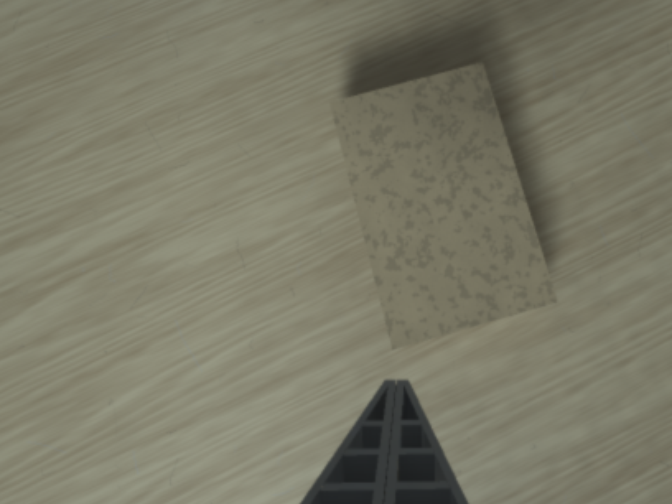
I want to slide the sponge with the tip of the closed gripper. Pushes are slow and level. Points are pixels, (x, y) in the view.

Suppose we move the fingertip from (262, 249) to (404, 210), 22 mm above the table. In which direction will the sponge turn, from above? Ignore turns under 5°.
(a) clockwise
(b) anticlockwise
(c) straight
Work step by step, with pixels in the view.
In the view, it goes mostly right.
The center of mass is at (438, 203).
The push's line passes through the center of mass.
Pushing right, through the center of mass, slides it with almost no turn.
Answer: c
